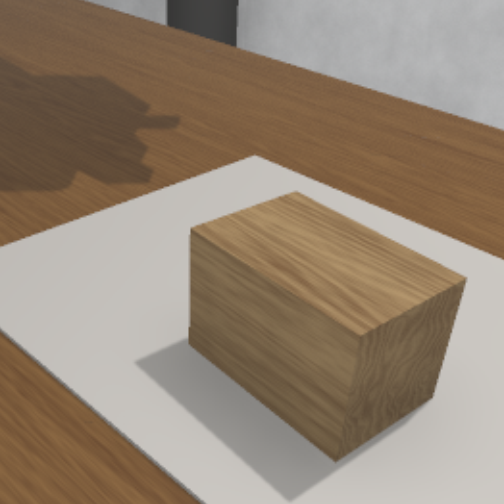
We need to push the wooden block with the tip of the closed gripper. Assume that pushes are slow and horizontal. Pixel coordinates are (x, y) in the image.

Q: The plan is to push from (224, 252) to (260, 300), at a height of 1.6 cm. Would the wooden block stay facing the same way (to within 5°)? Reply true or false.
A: true
